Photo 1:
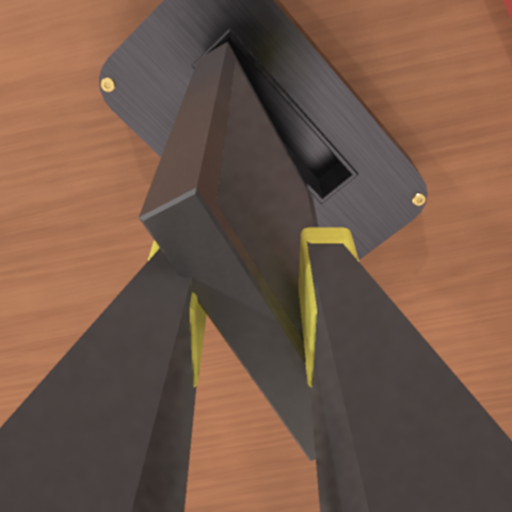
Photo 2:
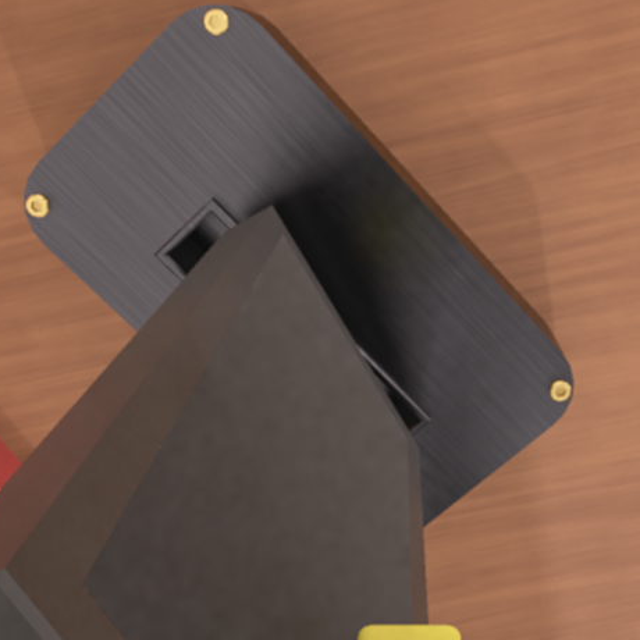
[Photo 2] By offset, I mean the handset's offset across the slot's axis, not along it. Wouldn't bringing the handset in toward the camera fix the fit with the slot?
No
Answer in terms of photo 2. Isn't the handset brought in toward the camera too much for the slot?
Yes
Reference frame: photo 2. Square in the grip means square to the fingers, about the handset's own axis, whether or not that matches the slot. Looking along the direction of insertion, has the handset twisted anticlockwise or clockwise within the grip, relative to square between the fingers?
anticlockwise
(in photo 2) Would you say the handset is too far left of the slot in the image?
No
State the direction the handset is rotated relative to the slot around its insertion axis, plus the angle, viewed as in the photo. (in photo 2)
clockwise, 14°
